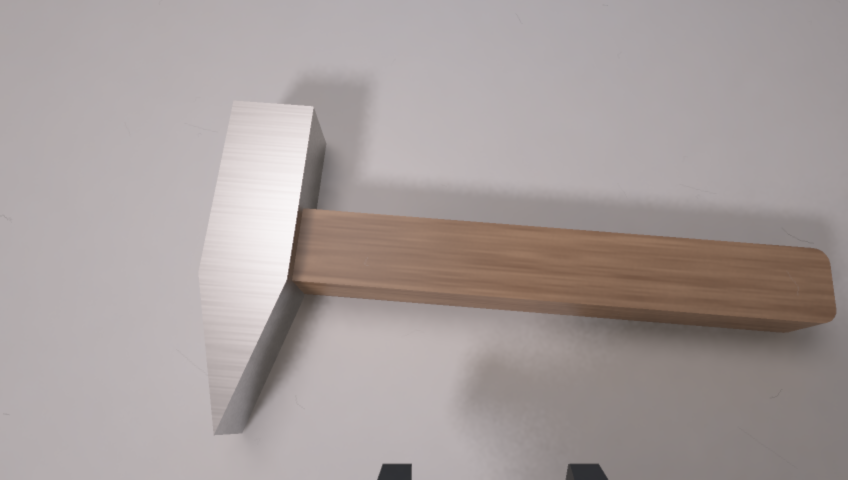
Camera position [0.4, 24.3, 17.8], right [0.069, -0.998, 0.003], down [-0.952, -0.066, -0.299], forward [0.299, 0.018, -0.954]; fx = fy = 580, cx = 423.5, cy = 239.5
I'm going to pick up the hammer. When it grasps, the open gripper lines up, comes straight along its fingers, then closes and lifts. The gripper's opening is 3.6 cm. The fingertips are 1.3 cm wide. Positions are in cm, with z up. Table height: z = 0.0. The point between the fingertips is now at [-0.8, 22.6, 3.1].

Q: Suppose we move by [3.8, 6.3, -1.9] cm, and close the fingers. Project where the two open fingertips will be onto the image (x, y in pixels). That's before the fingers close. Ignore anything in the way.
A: [204, 315] and [329, 315]

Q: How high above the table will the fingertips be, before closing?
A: 1.2 cm

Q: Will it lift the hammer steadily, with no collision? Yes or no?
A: Yes
